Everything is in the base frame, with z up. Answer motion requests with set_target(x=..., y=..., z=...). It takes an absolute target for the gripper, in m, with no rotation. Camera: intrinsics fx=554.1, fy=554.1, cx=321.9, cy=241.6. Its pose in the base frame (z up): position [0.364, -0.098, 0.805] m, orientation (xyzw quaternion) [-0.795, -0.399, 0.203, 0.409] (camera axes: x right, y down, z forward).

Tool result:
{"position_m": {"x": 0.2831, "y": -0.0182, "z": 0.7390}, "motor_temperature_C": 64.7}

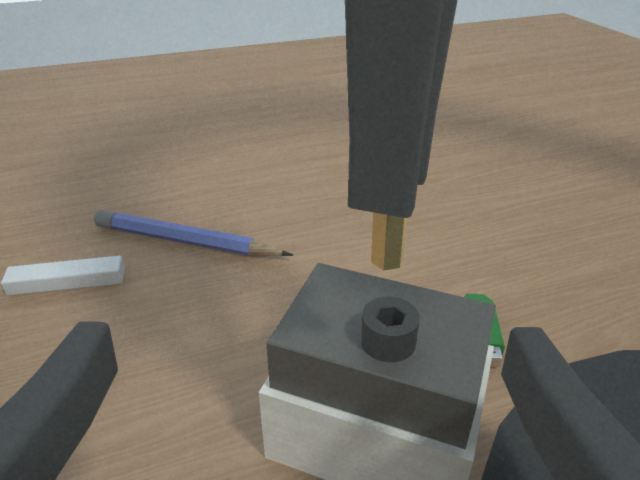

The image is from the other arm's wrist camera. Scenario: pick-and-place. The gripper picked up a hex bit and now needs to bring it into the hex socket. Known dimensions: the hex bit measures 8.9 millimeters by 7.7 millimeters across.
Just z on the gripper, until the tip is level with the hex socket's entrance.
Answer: set_target(x=0.2831, y=-0.0182, z=0.7083)
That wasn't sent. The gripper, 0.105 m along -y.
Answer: set_target(x=0.2831, y=-0.1232, z=0.7390)
